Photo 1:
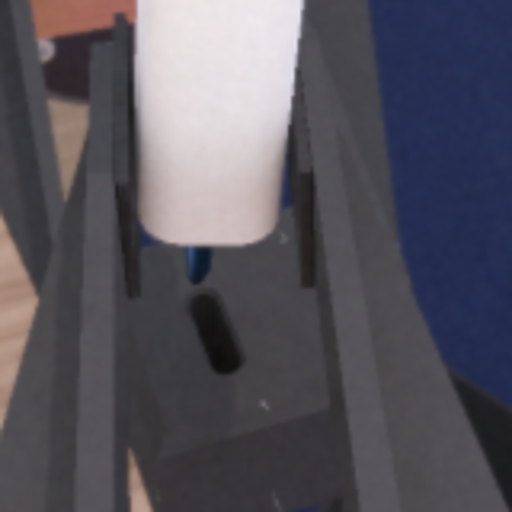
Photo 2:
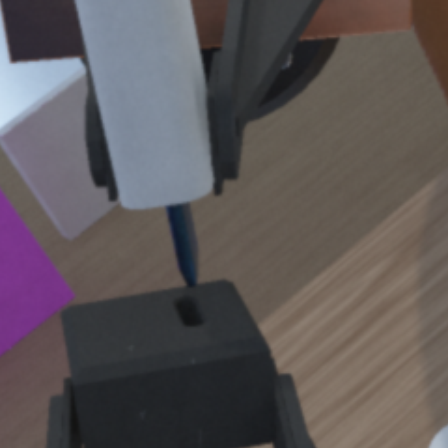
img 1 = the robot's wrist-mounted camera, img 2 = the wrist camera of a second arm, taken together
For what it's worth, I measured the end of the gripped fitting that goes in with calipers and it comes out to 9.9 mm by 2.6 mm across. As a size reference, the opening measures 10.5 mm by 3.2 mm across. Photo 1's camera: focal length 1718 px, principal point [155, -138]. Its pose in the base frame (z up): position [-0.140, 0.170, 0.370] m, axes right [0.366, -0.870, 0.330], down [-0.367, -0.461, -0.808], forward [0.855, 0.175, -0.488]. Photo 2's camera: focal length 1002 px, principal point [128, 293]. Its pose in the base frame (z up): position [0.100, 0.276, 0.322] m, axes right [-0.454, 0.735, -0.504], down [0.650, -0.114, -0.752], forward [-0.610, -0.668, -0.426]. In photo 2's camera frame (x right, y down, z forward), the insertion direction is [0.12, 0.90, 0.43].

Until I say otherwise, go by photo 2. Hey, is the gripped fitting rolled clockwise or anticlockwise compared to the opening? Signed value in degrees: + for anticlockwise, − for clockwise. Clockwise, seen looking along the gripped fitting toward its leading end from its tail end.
-15

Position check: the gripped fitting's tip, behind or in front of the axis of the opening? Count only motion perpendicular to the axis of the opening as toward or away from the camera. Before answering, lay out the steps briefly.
Photo 2: leading end at [193, 278], opening at [189, 310]
Photo 1: leading end at [194, 260], opening at [214, 330]
Let g be the gap along the axis, d the offset away from photo 2's camera, and s the offset to the right in photo 2
s ≈ 1.2 mm
In photo 2 it looks 5.0 mm out along the axis: 0.89 g + 0.45 d = 5.0
In photo 1 it looks 7.0 mm out along the axis: 0.59 g - 0.8 d - 0.11 s = 7.0
Solving: g = 7.4 mm, d = -3.5 mm
Answer: In front

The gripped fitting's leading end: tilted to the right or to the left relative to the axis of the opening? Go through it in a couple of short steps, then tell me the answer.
Leading end at [193, 278]
30 mm back along its center line: [155, 94]
If it were straight, that would be at [172, 91]
The difference has a component of 18.1 px to the left
At about 6.93 px/mm, that's 18.1 / 6.93 = 2.6 mm
Its tail end leans asin(2.6 / 30) = 5° that way, so its leading end points to the right
Answer: Right

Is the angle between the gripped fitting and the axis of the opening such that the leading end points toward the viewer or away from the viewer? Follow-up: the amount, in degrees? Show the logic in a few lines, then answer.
If it were straight, the gripped fitting would be seen about 65° from end-on
It's seen about 65° from end-on
Its tail end leans 65 - 65 = 0°
Answer: 0°

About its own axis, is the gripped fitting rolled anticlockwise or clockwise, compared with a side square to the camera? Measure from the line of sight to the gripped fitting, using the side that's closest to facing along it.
Clockwise

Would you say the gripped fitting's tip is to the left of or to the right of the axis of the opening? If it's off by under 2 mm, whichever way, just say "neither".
neither

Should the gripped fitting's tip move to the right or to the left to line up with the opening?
Left
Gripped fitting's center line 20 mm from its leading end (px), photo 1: [205, 126]
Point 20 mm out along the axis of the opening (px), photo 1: [208, 204]
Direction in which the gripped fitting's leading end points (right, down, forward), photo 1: [-0.04, 0.79, 0.61]
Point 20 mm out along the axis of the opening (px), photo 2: [176, 196]
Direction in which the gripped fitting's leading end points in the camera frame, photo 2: [0.21, 0.88, 0.42]
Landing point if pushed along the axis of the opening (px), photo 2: [197, 319]
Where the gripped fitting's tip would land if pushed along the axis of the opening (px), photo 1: [197, 304]

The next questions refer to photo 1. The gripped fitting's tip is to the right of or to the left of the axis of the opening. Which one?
Left
